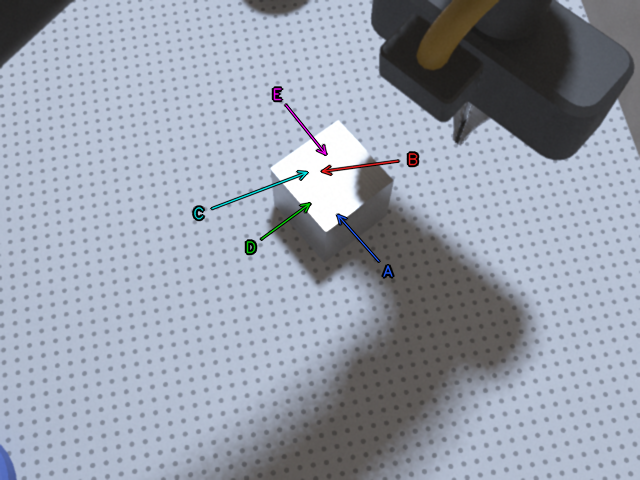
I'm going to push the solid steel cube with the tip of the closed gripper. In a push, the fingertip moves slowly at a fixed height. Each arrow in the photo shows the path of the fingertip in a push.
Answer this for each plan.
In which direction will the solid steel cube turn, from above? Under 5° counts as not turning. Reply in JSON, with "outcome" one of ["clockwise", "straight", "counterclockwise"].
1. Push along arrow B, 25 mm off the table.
{"outcome": "counterclockwise"}
